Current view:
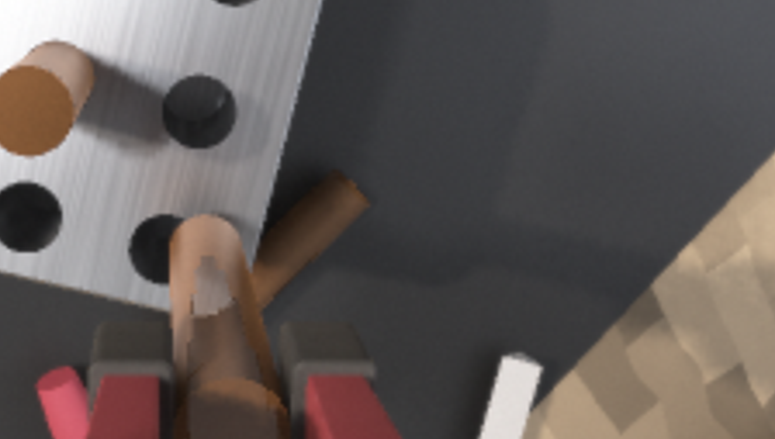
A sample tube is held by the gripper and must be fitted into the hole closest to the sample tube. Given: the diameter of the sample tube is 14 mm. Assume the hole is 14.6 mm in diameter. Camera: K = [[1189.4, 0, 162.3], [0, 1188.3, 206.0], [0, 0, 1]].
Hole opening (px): (165, 249)
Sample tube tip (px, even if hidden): (205, 249)
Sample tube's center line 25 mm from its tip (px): (210, 284)
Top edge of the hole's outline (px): (165, 214)
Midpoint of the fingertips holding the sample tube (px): (225, 386)
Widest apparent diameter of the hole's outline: 73 px
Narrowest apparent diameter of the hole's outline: 70 px
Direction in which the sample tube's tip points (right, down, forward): [0.00, -0.21, 0.98]
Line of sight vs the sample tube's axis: 14°
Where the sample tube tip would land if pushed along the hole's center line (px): (204, 239)
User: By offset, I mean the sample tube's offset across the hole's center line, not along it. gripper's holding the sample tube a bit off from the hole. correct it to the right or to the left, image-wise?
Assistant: to the left
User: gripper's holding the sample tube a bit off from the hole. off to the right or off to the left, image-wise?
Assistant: to the right
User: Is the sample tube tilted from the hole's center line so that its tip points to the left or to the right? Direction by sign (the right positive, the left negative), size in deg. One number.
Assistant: 0
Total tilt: 0°
